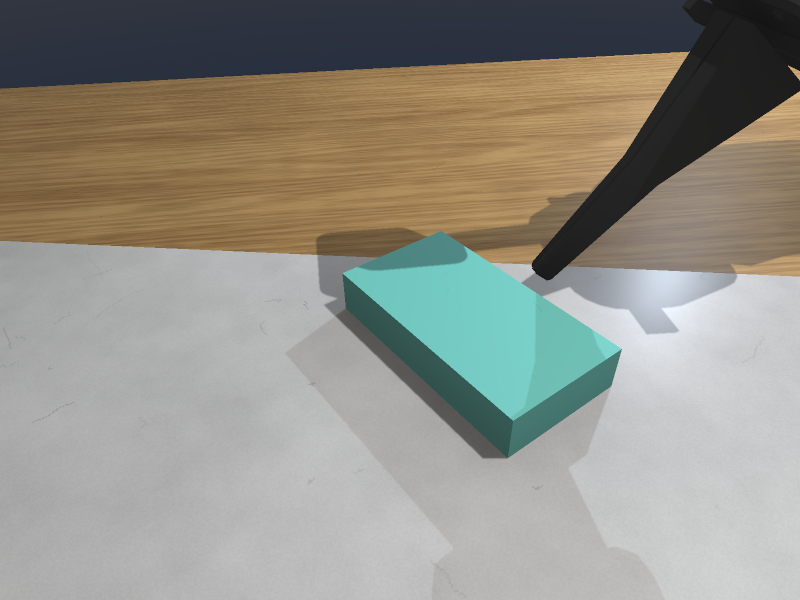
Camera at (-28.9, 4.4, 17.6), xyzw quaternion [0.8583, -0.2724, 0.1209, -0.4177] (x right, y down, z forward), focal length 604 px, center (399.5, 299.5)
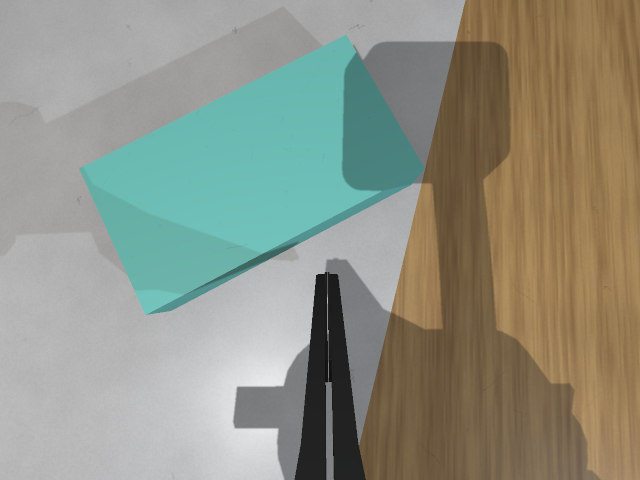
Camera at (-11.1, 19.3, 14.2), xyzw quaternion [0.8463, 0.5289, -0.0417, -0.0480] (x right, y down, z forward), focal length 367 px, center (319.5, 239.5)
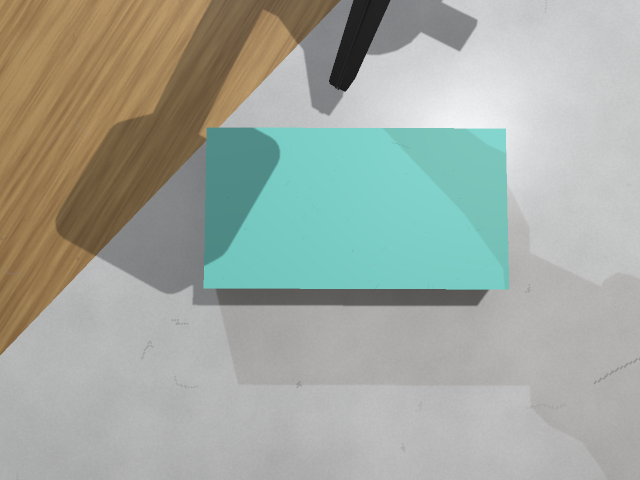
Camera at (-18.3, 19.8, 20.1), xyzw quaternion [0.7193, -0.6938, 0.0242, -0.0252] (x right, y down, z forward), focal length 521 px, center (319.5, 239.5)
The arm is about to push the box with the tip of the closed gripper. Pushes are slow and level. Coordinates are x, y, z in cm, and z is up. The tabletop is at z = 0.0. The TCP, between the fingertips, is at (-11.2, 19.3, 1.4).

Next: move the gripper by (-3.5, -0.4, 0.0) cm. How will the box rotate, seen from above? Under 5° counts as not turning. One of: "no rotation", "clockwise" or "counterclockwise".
no rotation

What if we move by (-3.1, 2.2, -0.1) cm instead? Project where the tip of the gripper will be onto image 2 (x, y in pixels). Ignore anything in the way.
(344, 178)

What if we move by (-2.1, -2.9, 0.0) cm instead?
(227, 264)

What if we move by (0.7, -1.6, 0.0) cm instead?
(294, 320)
